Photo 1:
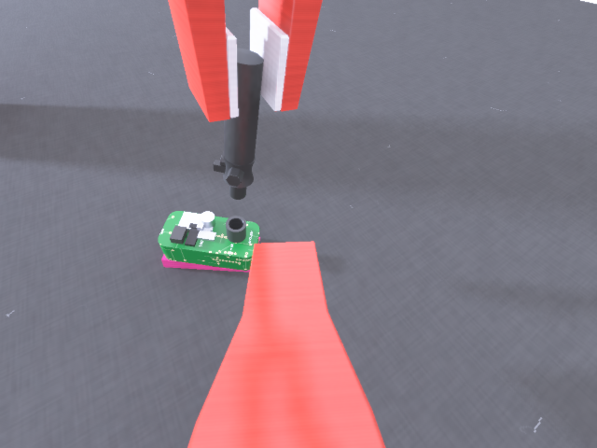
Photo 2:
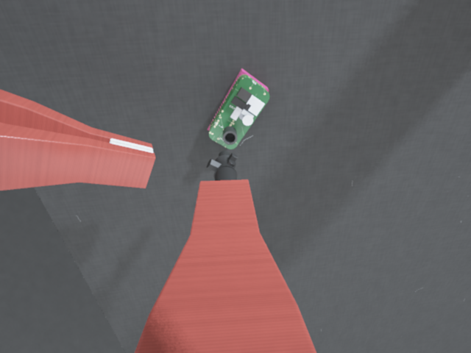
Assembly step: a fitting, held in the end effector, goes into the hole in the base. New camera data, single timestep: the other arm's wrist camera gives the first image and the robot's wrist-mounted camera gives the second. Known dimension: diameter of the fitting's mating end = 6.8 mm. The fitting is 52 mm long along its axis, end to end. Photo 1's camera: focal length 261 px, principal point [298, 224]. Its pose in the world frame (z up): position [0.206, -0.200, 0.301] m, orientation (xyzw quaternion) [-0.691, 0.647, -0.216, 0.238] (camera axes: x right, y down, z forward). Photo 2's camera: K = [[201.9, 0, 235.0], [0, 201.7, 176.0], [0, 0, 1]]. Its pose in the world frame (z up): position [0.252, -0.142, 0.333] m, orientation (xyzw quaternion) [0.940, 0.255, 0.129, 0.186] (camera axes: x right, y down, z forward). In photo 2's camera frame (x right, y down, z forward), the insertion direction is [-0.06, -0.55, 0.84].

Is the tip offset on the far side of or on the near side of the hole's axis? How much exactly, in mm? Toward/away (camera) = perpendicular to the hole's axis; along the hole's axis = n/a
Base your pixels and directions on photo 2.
Near side, 0.3 mm

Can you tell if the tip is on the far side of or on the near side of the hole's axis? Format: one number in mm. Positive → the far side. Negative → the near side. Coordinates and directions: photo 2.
-0.3

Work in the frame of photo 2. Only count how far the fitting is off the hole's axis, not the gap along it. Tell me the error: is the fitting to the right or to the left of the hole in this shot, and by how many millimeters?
To the left, 4.2 millimeters

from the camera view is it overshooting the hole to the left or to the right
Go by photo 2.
to the left
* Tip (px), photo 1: [237, 194]
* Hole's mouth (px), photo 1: [236, 223]
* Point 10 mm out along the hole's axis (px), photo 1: [235, 211]
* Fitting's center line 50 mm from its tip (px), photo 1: [243, 64]
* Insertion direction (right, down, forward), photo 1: [-0.16, 0.59, 0.79]
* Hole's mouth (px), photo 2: [230, 138]
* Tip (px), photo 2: [224, 155]
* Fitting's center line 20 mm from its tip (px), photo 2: [225, 176]
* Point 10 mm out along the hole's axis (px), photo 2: [230, 144]
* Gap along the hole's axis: 26.2 mm
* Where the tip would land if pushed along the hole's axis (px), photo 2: [224, 138]
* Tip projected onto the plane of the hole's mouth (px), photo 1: [238, 230]
